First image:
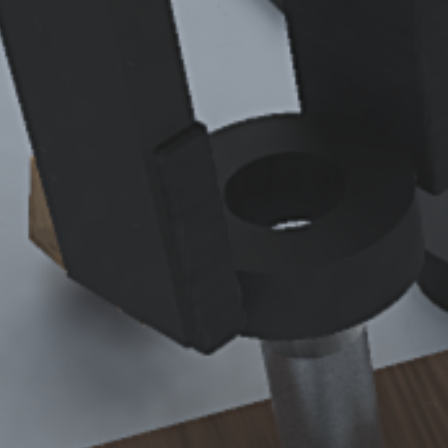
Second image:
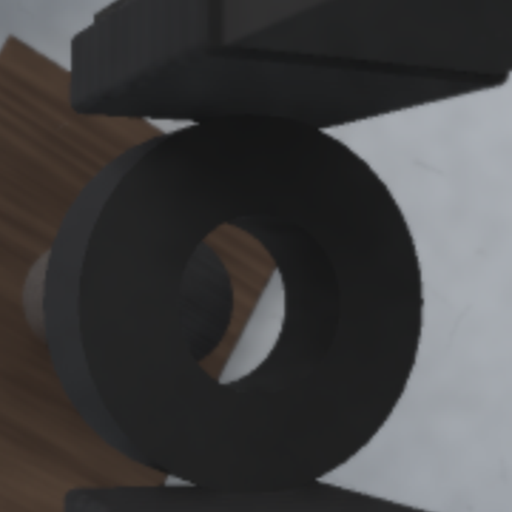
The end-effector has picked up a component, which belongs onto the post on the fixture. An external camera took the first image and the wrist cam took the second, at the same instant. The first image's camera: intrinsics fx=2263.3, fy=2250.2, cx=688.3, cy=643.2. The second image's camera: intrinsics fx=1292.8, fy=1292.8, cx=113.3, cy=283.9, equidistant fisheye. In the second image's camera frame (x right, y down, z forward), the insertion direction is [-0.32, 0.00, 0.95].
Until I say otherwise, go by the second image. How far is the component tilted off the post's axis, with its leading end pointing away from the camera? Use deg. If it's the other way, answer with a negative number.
0.3
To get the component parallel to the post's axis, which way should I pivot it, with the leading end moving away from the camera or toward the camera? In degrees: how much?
Toward, 0.3°
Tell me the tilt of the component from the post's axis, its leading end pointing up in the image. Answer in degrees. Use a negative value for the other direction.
-0.2
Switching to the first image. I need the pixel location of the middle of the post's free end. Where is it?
[311, 323]
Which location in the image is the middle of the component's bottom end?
[297, 258]
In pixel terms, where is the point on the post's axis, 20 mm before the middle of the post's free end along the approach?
[287, 192]
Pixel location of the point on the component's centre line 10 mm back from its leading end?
[285, 191]
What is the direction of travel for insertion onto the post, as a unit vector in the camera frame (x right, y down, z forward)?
[0.01, 0.66, 0.75]
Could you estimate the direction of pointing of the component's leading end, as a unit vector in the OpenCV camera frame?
[0.01, 0.66, 0.75]
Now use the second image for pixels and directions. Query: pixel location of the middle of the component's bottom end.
[211, 303]
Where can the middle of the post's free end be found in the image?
[169, 300]
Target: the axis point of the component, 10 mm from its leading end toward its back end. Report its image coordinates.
[259, 304]
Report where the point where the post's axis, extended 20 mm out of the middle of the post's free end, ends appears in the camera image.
[261, 302]
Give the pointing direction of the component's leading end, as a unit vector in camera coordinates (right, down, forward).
[-0.32, 0.01, 0.95]
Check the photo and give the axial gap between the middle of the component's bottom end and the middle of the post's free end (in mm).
10.2 mm
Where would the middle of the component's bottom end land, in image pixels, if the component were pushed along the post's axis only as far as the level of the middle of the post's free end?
[168, 302]
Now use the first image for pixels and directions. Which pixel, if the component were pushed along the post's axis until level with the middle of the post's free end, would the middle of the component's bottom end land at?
[309, 323]
